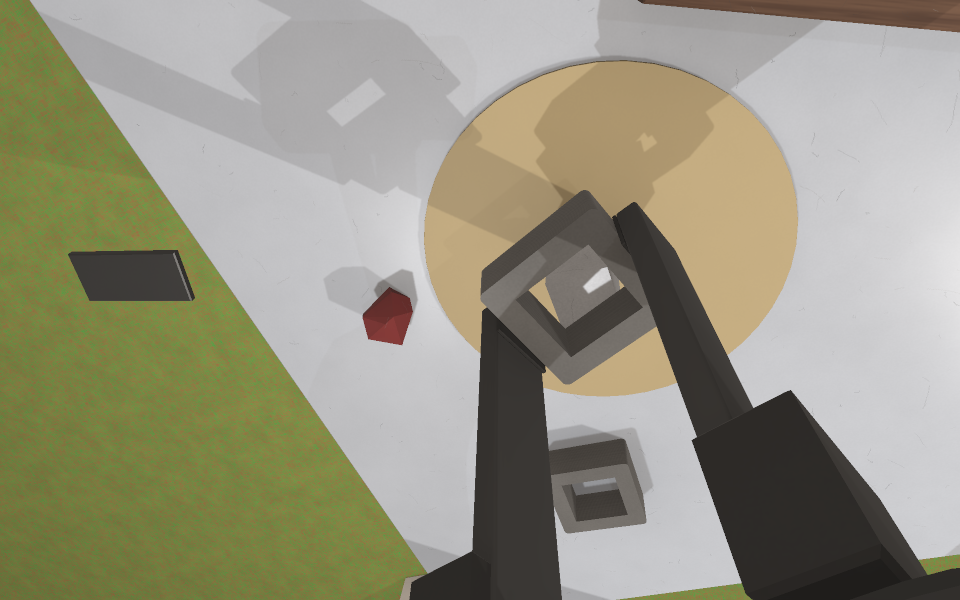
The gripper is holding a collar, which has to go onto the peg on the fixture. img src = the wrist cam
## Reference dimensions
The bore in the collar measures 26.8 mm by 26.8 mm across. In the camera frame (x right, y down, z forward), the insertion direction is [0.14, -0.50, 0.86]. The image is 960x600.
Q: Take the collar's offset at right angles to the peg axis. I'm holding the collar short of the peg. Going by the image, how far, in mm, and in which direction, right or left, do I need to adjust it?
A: 4.0 mm, right
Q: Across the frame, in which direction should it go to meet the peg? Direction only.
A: right
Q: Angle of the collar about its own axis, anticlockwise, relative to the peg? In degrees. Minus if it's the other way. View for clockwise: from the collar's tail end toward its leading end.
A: +20
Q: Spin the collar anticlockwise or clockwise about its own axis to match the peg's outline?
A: clockwise
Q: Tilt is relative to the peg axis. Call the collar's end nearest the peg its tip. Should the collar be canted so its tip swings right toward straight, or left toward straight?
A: Right
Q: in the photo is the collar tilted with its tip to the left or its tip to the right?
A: left
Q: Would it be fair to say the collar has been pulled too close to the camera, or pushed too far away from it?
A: pulled
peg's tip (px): (585, 302)
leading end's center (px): (572, 278)
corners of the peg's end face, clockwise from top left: (545, 284), (607, 266), (624, 320), (564, 335)
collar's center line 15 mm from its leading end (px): (578, 299)
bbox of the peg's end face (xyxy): [545, 266, 624, 335]
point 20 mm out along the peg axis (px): (586, 334)
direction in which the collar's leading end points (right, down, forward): [0.02, -0.47, 0.88]
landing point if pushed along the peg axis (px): (572, 273)
